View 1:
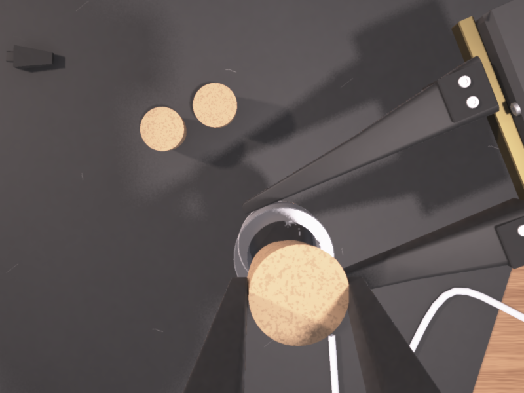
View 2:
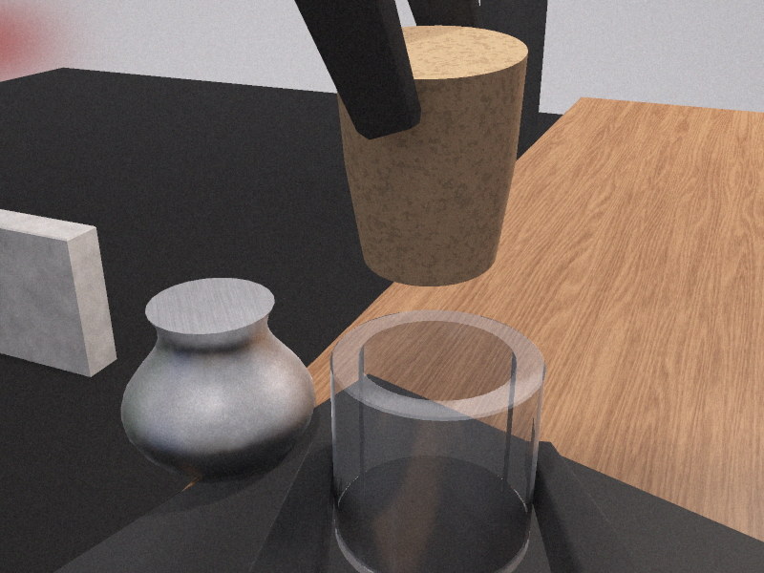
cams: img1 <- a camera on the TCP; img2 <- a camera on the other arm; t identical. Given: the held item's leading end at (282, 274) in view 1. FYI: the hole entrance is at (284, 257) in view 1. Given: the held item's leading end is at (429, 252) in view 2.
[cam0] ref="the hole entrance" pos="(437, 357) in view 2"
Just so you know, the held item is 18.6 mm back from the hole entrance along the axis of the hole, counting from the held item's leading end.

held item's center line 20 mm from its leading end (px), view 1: (291, 285)
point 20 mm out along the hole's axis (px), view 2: (440, 249)
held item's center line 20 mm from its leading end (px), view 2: (429, 136)
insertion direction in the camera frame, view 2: [0.00, 0.90, 0.43]
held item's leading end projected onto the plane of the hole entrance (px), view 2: (426, 350)
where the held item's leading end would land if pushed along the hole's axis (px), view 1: (280, 264)
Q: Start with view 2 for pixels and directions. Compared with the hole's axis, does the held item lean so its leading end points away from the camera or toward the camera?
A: away
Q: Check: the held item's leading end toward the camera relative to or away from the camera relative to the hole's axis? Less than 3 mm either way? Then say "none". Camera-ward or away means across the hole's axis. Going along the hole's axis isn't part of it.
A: none
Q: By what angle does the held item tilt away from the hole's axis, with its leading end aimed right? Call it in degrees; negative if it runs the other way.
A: 1
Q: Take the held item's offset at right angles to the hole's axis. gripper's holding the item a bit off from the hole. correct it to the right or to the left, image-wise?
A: to the right
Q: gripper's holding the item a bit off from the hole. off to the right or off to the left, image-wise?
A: to the left
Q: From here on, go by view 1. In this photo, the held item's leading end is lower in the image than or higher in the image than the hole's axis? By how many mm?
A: lower, 2 mm
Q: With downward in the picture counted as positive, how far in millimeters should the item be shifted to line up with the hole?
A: -2 mm
